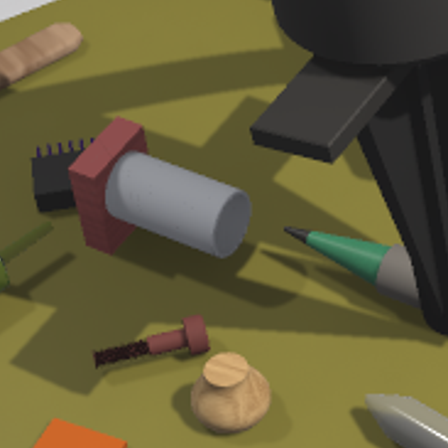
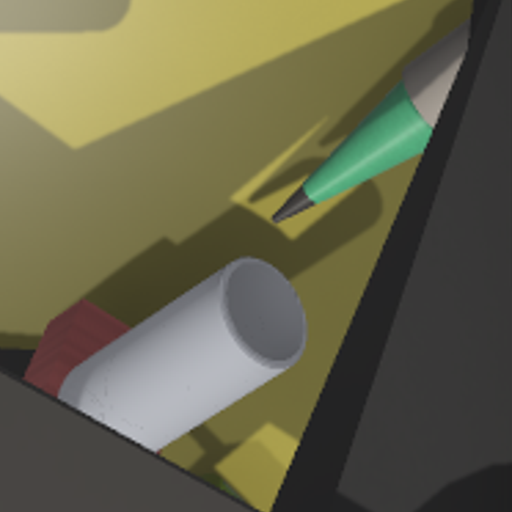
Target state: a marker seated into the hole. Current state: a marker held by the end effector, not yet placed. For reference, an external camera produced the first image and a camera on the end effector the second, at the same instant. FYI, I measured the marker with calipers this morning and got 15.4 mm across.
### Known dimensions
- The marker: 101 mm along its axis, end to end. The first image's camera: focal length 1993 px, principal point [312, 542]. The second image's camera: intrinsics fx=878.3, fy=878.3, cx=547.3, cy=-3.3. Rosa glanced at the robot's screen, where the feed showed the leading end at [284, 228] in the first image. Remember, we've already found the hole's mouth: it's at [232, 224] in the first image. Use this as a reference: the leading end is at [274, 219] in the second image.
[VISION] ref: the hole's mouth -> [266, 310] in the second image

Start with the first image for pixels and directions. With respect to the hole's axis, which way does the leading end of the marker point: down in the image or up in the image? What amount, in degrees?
0°
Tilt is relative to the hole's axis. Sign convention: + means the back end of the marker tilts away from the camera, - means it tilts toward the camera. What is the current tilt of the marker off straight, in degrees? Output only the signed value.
+2
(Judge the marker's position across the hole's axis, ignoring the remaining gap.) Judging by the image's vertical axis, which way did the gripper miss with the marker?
Up
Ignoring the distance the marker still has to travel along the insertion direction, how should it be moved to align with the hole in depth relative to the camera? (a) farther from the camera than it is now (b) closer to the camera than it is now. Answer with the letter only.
b
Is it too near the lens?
No
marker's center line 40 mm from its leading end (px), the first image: [401, 273]
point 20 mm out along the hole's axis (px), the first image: [289, 246]
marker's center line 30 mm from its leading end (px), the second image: [407, 122]
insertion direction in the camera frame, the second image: [-0.81, 0.56, 0.19]
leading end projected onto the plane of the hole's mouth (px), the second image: [227, 251]
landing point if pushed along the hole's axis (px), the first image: [253, 216]
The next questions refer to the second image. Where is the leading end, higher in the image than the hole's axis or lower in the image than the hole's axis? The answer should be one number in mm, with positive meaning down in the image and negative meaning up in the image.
-12.3
